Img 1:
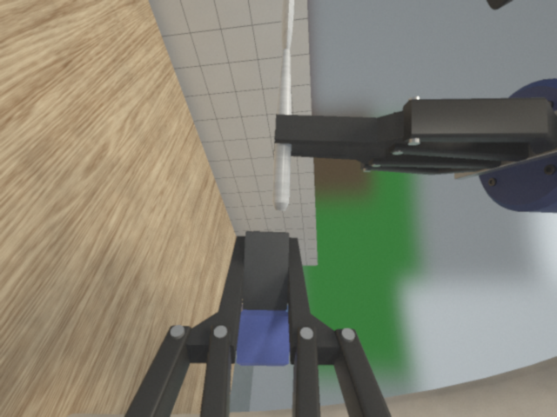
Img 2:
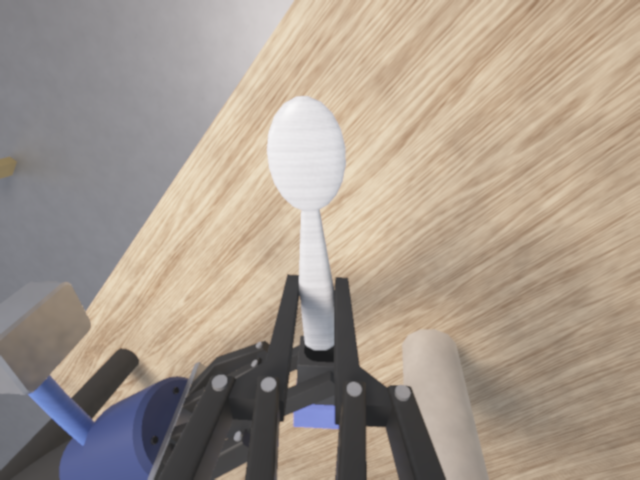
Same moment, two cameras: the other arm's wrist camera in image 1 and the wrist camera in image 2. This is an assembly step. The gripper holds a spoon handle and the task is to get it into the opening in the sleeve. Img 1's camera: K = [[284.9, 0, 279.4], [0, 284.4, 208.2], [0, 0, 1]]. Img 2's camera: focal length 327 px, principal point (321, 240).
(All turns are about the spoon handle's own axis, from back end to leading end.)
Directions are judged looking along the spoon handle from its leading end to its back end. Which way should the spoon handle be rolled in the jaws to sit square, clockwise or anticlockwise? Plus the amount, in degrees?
0 degrees
